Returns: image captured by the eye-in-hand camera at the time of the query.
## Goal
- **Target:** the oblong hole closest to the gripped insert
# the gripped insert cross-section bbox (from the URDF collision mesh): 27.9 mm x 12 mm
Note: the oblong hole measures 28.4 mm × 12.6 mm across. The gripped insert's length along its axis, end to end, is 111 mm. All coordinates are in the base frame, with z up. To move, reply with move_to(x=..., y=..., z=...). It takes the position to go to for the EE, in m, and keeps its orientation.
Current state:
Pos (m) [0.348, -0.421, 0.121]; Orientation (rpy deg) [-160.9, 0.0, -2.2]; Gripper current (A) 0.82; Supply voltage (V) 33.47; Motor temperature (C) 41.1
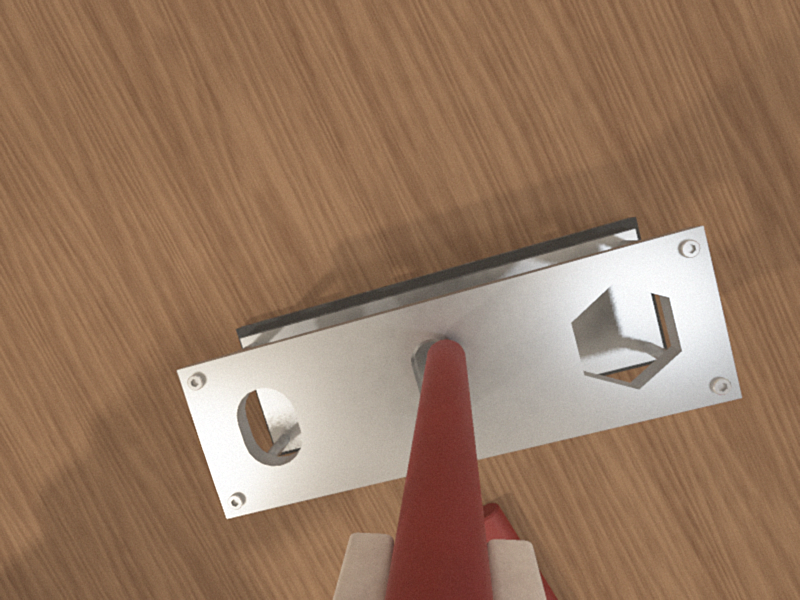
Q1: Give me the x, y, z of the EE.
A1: [0.348, -0.421, 0.121]
